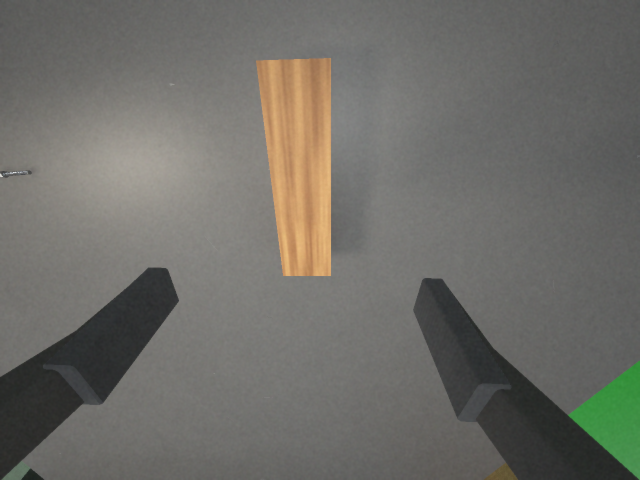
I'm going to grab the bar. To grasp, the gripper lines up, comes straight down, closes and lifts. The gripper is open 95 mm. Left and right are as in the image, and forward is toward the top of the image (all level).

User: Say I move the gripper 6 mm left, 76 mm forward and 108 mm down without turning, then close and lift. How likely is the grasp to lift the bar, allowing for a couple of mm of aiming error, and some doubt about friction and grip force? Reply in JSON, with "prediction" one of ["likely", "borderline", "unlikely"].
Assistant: {"prediction": "likely"}
